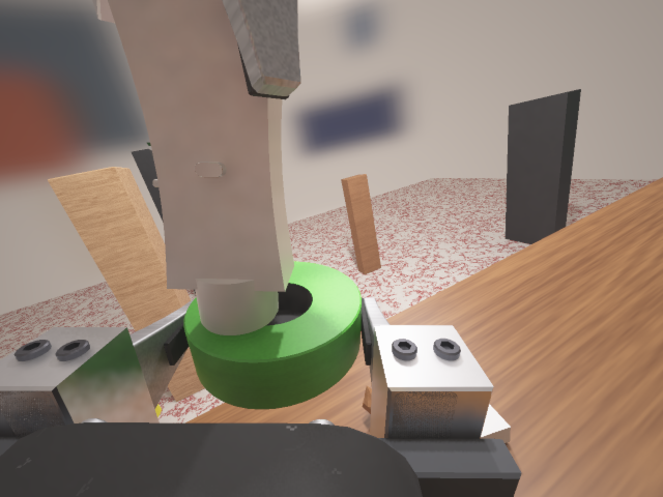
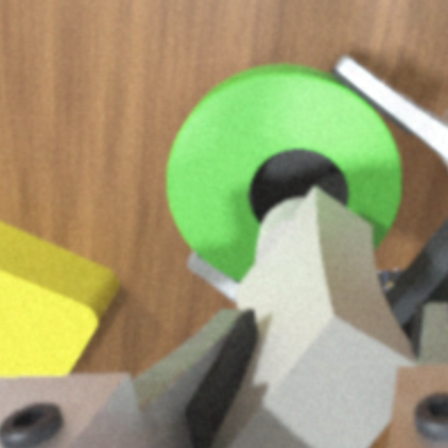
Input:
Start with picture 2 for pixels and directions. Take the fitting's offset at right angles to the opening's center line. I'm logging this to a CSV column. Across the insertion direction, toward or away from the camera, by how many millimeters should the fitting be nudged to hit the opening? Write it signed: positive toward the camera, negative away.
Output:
10.9

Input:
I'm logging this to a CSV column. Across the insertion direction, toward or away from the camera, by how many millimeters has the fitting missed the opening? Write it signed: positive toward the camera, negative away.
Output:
-10.9

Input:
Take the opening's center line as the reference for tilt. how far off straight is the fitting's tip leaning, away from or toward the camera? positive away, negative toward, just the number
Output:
+3°
